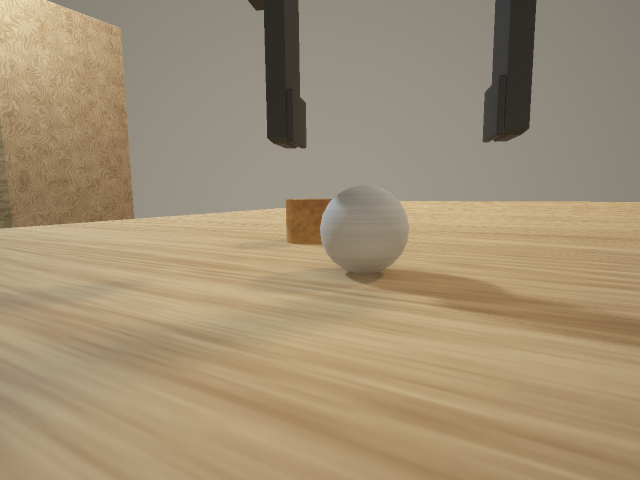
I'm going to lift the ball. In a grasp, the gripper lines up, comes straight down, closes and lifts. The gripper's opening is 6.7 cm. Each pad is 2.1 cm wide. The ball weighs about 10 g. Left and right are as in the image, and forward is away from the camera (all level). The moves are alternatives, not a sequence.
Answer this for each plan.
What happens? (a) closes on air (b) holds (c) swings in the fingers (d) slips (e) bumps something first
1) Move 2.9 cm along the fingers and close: b
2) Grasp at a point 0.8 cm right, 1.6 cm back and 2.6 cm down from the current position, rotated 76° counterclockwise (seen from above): d
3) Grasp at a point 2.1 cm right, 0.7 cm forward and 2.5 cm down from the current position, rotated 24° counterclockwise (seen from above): e
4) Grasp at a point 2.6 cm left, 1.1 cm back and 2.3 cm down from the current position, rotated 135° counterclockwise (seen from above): d
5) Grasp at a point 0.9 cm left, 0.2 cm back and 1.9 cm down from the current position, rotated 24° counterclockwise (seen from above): d
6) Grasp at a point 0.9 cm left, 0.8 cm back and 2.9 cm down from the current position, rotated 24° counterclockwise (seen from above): b
